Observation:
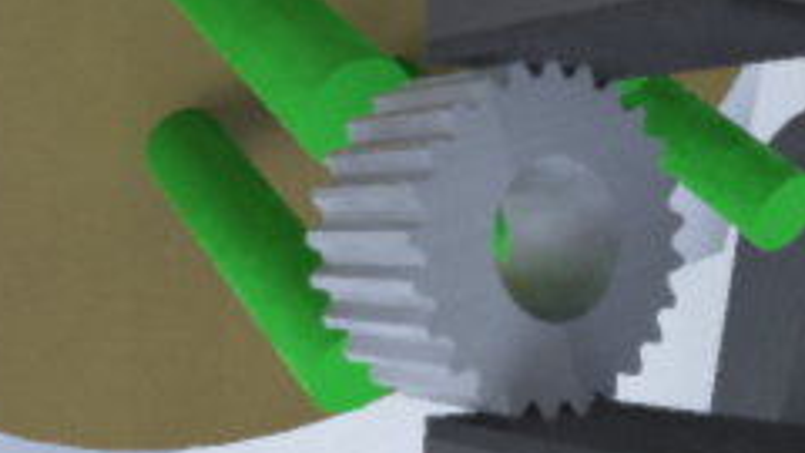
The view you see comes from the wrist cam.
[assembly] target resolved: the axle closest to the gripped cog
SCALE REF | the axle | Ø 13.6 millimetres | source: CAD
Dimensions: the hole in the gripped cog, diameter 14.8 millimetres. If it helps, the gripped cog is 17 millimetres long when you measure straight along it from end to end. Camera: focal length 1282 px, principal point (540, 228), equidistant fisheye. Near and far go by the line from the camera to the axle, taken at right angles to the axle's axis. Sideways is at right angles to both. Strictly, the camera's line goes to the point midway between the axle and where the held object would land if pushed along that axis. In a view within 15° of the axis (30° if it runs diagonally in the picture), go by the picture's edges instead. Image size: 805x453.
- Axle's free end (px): (359, 115)
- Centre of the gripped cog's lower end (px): (448, 239)
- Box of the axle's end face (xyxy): [303, 59, 413, 169]
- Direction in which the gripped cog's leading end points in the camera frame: [-0.64, 0.00, 0.77]

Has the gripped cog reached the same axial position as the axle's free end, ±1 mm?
No
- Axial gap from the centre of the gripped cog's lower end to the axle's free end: 20.4 mm
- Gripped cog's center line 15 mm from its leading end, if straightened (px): (534, 326)
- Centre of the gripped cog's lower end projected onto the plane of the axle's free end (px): (352, 140)

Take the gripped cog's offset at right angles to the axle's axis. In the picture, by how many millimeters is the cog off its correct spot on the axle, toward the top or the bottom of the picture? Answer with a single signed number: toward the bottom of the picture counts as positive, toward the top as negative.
+2.5 mm

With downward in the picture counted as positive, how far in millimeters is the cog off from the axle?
+2.5 mm

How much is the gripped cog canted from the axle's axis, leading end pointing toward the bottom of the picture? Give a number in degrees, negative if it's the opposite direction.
+25

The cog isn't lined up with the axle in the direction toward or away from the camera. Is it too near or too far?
Too far

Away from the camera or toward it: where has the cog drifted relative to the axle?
Away from it

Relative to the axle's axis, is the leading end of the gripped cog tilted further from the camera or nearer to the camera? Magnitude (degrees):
Further, 20°

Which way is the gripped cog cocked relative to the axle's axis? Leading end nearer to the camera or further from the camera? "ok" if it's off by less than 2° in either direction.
Further
